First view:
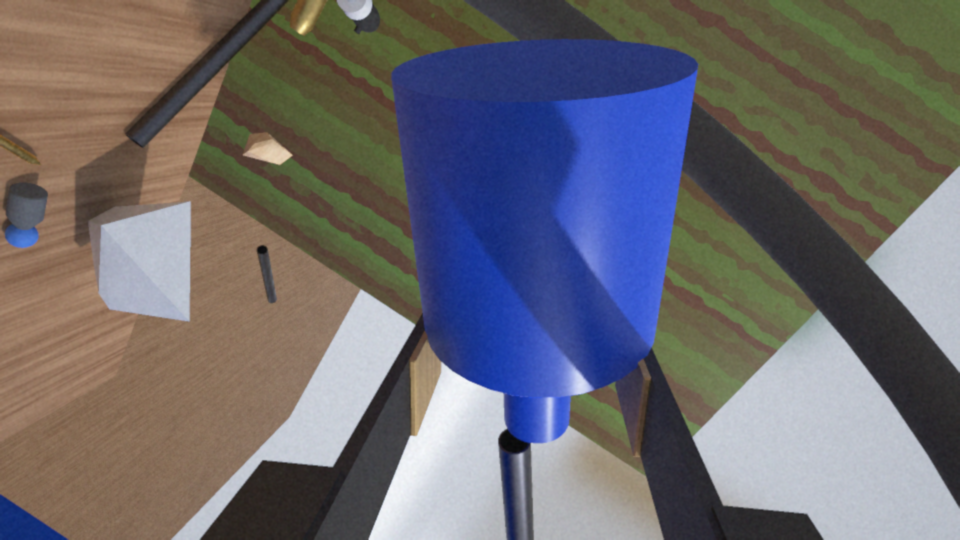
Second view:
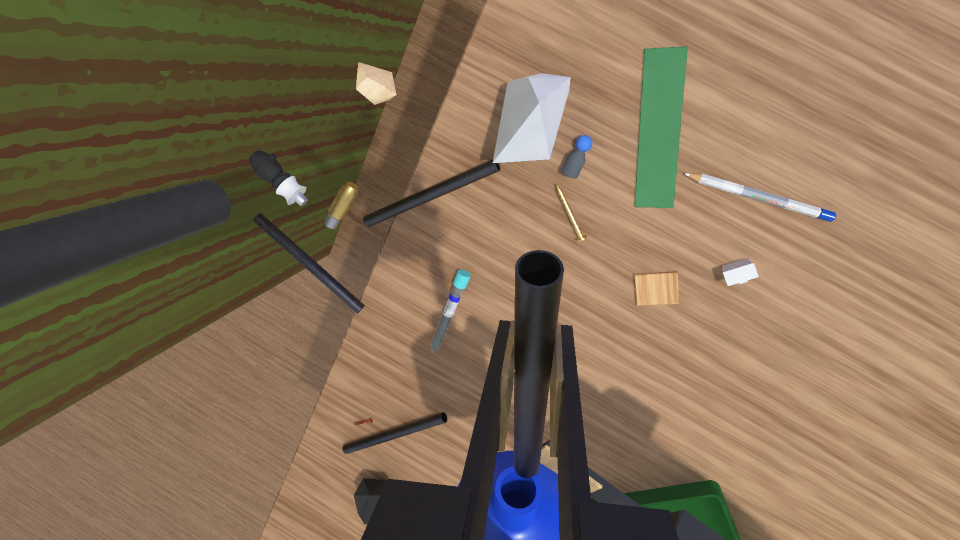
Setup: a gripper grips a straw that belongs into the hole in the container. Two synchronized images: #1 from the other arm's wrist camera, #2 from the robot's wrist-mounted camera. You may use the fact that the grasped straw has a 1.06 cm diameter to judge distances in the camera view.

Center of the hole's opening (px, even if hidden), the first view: (536, 417)
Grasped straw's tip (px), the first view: (514, 440)
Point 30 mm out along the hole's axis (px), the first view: (535, 480)
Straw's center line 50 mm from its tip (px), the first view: (519, 526)
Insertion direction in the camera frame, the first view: [-0.05, -0.85, -0.53]
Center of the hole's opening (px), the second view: (518, 489)
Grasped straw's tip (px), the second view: (526, 465)
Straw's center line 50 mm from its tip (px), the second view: (529, 416)
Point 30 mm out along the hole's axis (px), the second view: (522, 466)
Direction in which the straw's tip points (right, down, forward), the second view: [0.05, 0.62, 0.78]
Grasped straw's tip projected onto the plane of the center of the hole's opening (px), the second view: (524, 474)
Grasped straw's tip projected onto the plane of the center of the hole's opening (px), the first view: (513, 414)
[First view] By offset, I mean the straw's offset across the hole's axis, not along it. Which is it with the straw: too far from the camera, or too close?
Too far from the camera, 1.2 mm.
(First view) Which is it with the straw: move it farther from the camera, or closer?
Move it closer to the camera, 1.2 mm.
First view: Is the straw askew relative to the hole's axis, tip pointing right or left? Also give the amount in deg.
Left, 1°
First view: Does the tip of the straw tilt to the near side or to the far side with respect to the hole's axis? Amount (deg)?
Near side, 2°
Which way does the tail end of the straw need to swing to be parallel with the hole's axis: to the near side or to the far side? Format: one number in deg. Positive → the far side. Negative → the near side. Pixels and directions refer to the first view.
-2
